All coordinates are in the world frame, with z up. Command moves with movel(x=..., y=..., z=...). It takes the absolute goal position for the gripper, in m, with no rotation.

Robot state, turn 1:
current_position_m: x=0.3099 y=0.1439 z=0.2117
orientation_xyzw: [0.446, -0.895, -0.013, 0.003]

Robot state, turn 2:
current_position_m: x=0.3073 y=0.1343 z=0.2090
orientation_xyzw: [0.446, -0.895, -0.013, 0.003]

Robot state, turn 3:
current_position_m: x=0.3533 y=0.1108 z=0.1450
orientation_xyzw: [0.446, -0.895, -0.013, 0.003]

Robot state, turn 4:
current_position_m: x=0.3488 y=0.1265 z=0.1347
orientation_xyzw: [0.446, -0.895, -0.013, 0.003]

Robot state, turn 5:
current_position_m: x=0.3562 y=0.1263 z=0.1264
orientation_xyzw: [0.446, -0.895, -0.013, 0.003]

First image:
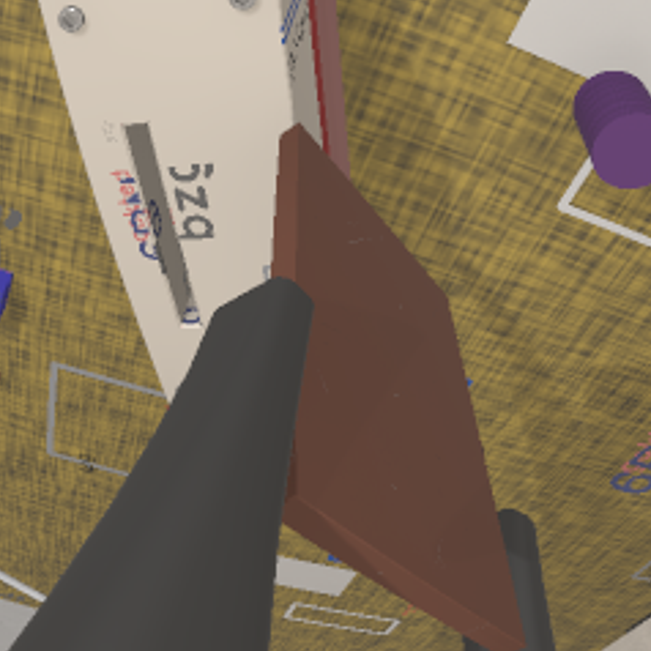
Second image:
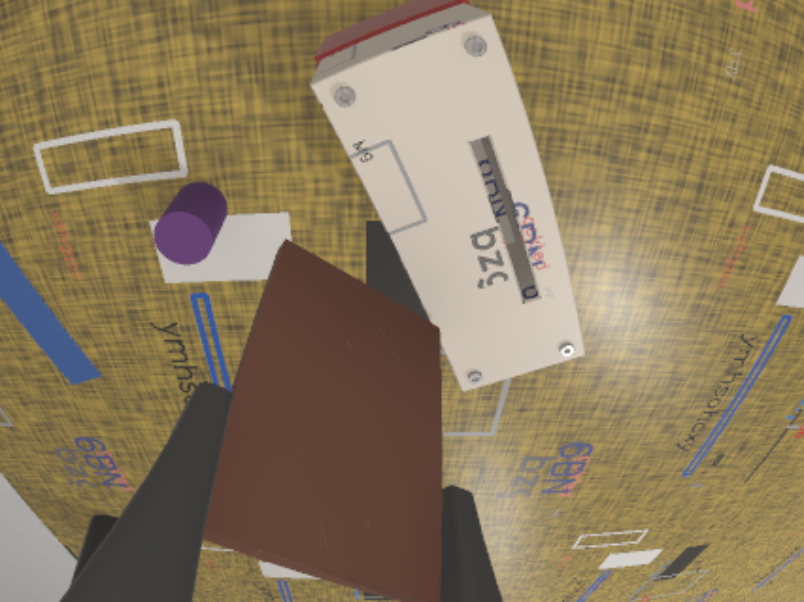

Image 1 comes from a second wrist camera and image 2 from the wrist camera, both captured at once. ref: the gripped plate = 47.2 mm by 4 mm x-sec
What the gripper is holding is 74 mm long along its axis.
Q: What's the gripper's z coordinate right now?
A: 0.1264

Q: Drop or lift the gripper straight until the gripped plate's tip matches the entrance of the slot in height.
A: movel(x=0.3562, y=0.1263, z=0.1247)
